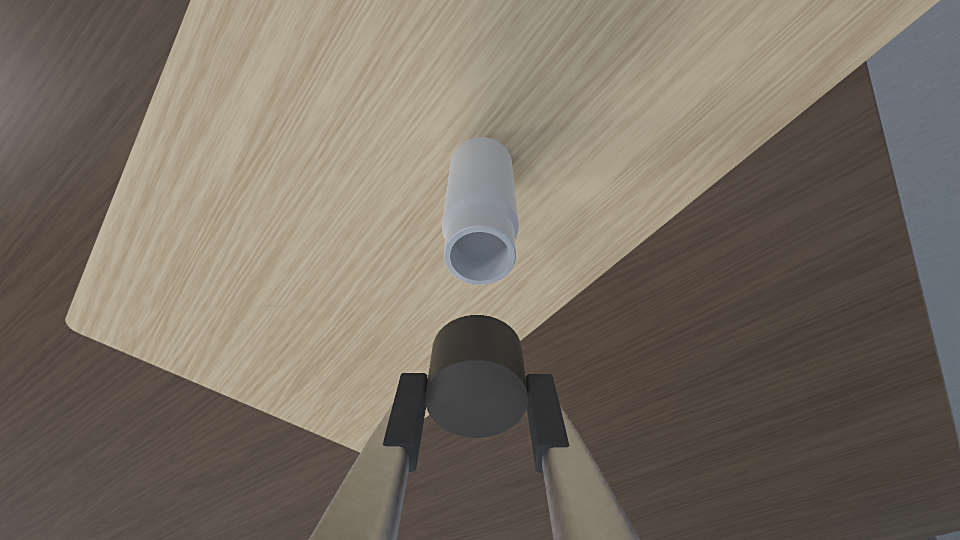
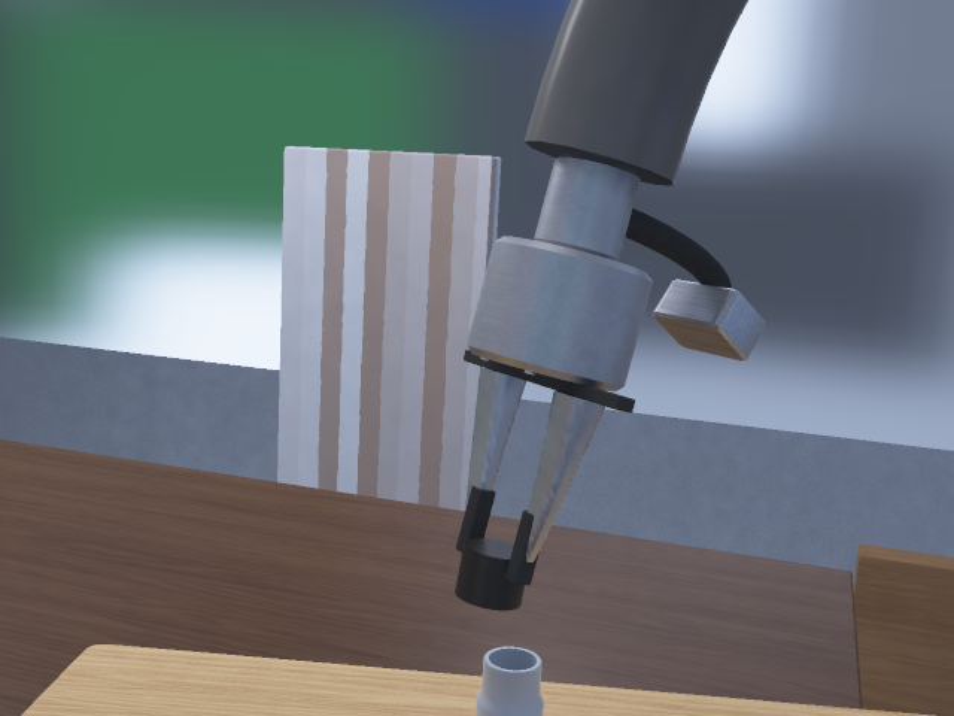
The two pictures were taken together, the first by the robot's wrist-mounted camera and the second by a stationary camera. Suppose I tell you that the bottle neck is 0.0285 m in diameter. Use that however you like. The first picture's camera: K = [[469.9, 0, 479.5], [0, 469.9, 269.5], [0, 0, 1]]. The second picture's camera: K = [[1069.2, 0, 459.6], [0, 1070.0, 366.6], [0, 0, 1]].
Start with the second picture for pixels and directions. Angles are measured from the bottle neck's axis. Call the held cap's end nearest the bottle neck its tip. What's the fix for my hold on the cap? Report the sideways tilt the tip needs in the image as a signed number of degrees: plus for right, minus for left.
7.0°

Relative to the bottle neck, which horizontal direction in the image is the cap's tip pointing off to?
Left

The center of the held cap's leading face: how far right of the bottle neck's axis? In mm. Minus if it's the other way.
-13.7

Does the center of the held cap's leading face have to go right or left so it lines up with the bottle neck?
Right

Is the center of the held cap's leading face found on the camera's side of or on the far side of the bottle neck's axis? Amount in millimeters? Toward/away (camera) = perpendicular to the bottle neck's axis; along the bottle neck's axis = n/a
9.9 mm to the camera's side

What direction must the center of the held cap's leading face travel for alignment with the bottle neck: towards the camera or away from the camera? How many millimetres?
9.9 mm away

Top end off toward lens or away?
away

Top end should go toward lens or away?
toward
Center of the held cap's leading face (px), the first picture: [477, 351]
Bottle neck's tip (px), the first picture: [479, 257]
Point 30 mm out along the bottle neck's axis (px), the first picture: [479, 308]
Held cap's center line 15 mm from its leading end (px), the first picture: [476, 380]
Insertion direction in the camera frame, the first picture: [0.01, -0.60, 0.80]
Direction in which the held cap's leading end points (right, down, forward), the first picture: [0.00, -0.47, 0.88]
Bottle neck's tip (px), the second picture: [512, 659]
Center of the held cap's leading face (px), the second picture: [487, 598]
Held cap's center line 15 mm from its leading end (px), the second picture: [493, 567]
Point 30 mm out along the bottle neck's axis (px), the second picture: [516, 600]
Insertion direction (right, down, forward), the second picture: [-0.05, 0.98, 0.18]
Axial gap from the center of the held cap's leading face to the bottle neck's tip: 34.2 mm
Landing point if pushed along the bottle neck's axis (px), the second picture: [483, 666]
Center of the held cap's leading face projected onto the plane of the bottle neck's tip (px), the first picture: [478, 290]
